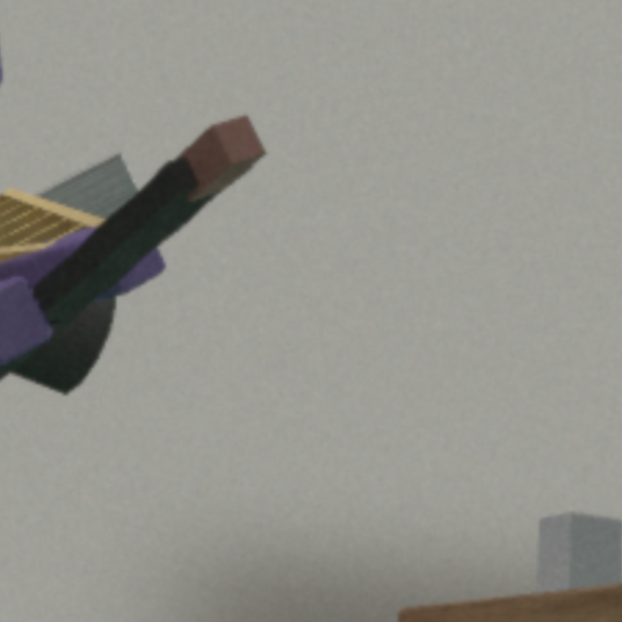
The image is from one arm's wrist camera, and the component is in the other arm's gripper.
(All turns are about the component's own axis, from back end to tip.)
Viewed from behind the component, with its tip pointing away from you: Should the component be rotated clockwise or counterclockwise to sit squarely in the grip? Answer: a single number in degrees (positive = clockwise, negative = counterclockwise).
+8

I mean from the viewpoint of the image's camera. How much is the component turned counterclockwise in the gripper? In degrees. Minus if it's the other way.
-8

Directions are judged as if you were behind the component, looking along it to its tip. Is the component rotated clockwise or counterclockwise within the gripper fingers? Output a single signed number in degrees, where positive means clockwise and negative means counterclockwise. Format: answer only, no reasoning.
-8
